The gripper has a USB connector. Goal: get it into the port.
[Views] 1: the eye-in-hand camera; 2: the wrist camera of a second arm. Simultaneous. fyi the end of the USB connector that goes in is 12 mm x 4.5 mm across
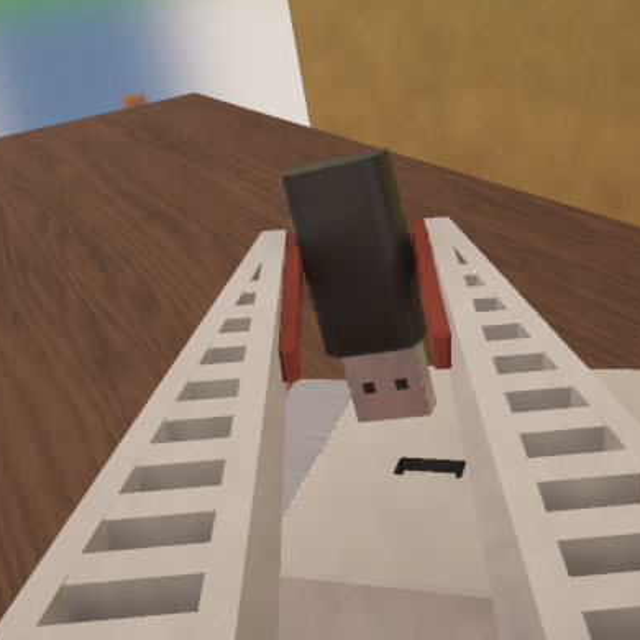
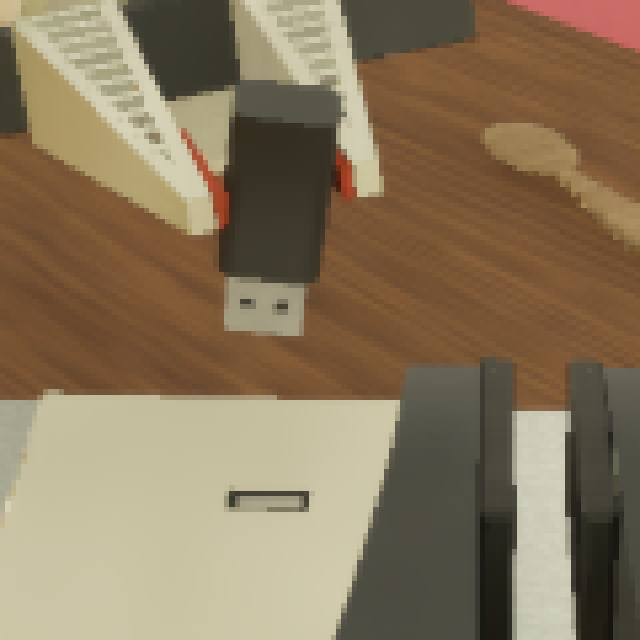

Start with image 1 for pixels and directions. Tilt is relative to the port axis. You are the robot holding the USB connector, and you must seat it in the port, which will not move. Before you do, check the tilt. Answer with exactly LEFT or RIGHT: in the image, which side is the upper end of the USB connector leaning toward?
LEFT
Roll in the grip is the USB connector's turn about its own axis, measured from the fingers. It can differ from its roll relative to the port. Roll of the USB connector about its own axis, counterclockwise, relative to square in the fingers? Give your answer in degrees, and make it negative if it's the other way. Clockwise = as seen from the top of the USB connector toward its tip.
-19
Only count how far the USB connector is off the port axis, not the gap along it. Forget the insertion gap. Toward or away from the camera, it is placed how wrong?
Too much toward the camera
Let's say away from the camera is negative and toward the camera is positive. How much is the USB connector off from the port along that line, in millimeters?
+15 mm
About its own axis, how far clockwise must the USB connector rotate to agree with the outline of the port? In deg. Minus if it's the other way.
2
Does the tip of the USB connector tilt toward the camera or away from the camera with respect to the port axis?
Toward
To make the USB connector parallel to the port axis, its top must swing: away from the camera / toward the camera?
Toward
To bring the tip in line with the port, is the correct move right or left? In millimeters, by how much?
Right, 4 mm
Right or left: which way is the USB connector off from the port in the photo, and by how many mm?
Left, 4 mm
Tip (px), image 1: (397,413)
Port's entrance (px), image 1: (429,467)
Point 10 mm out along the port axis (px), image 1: (422,420)
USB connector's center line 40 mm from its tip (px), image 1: (334,164)
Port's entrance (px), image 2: (268,500)
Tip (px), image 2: (262,324)
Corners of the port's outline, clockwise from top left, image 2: (228,489), (311,491), (308,511), (225,509)
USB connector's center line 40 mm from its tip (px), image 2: (287,103)
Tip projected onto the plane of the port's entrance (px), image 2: (268,441)
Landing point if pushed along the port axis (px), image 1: (415,525)
